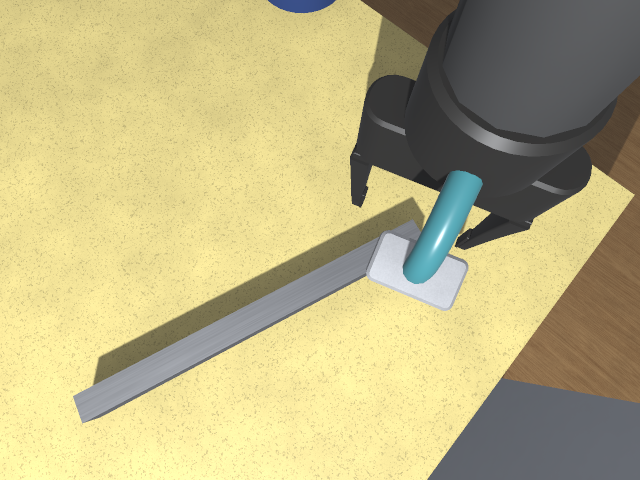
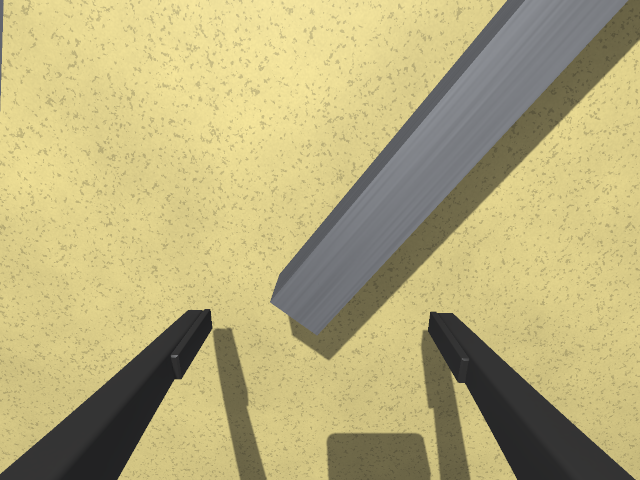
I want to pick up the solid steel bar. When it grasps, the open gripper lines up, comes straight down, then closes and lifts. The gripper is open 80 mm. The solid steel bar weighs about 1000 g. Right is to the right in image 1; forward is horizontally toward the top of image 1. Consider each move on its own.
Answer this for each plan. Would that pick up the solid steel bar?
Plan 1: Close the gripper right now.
No.
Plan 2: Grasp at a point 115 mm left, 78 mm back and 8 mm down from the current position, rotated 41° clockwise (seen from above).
Yes.
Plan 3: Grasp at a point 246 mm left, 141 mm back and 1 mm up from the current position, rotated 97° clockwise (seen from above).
No.
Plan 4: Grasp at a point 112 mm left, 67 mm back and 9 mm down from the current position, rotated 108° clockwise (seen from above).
No.
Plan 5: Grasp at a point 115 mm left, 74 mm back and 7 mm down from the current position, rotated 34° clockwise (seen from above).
Yes.
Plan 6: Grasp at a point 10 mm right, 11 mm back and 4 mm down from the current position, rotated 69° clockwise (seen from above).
No.
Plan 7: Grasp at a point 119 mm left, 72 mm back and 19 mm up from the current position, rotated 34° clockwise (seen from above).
No.
